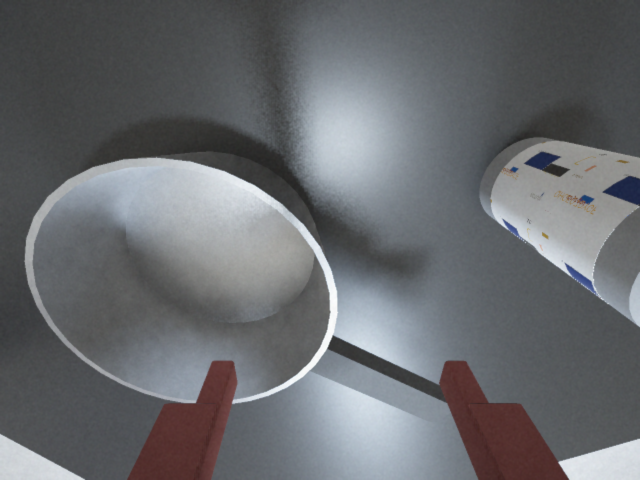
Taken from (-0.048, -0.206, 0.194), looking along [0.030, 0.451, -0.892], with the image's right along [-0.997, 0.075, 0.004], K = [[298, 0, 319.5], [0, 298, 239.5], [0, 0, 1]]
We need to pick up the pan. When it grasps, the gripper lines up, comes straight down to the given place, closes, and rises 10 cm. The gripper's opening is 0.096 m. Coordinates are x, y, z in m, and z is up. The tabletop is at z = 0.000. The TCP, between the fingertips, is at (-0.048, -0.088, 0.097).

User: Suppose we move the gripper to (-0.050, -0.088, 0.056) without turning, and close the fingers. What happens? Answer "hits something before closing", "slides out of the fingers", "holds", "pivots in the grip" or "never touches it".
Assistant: pivots in the grip

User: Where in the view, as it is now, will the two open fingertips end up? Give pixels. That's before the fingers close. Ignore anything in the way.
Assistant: (256, 313) and (418, 313)
